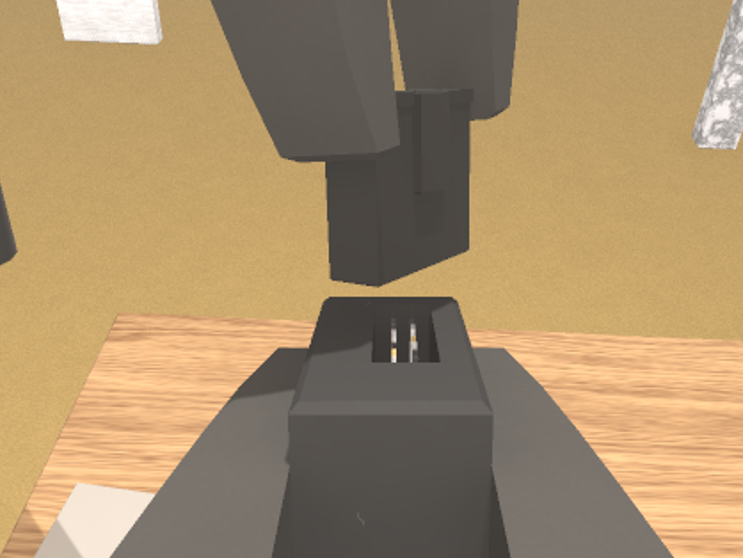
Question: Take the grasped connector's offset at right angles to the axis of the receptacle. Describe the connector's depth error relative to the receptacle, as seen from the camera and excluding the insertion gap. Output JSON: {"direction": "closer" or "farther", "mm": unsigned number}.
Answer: {"direction": "farther", "mm": 7.6}
